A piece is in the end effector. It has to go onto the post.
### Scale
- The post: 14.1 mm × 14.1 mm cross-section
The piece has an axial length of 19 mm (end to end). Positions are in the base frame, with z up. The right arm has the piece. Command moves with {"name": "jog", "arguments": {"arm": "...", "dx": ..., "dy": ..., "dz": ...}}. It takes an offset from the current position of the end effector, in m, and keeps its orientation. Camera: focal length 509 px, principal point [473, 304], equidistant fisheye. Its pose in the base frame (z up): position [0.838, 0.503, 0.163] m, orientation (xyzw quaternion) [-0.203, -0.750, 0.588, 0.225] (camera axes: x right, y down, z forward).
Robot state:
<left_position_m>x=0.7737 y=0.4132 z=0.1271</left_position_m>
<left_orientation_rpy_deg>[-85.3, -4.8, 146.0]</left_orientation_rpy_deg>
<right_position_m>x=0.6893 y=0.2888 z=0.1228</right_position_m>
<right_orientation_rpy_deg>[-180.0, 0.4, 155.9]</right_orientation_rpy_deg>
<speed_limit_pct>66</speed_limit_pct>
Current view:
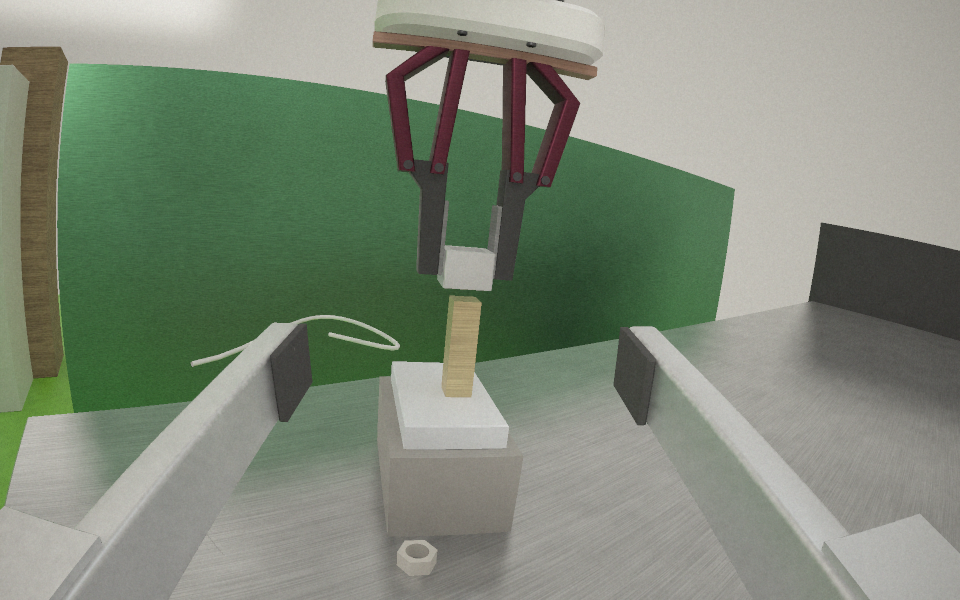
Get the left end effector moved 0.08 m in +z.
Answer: {"name": "jog", "arguments": {"arm": "left", "dx": 0.0000, "dy": 0.0000, "dz": 0.0800}}

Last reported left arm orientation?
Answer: [-85.3, -4.8, 146.0]
